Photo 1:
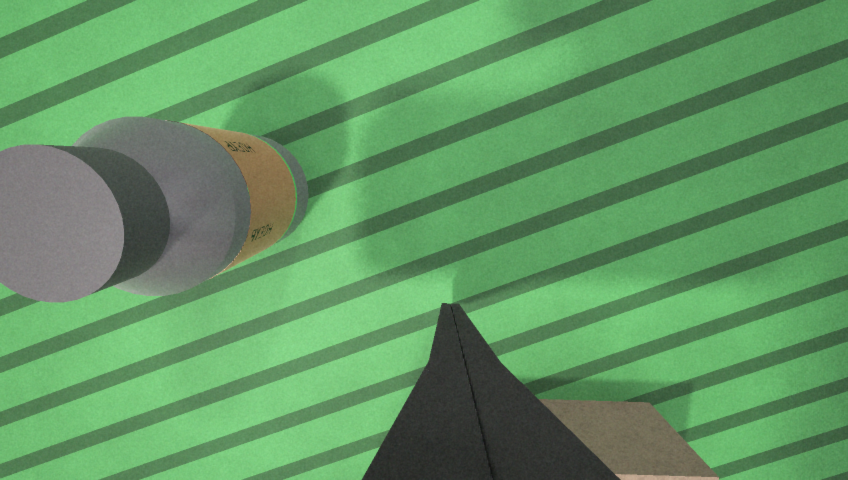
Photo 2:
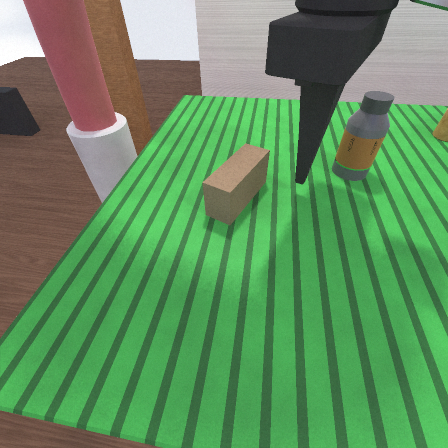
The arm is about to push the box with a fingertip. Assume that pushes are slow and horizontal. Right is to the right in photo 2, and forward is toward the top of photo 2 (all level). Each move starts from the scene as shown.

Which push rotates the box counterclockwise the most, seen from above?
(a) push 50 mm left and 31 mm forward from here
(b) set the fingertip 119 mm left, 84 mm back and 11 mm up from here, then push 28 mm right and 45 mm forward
(a)

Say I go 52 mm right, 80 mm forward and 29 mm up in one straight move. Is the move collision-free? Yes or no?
Yes

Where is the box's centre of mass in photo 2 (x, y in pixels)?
[238, 182]
